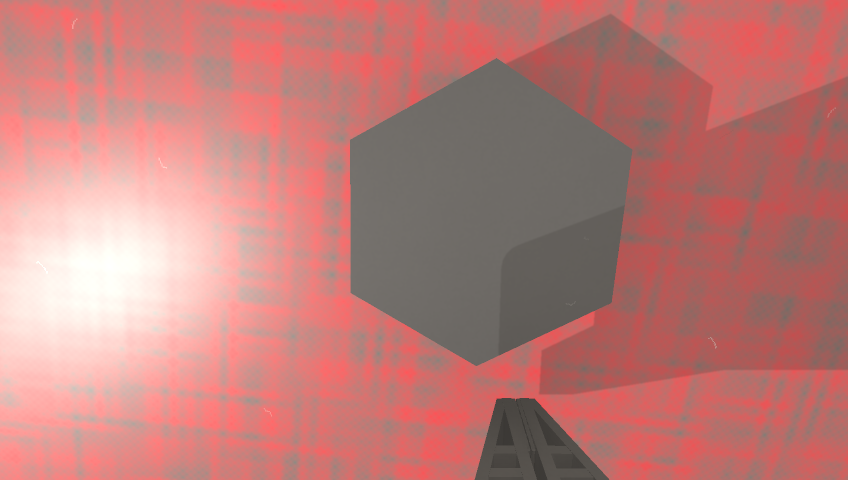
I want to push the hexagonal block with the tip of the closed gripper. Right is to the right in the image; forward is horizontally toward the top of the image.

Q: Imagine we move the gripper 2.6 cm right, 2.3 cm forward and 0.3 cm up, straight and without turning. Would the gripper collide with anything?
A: No
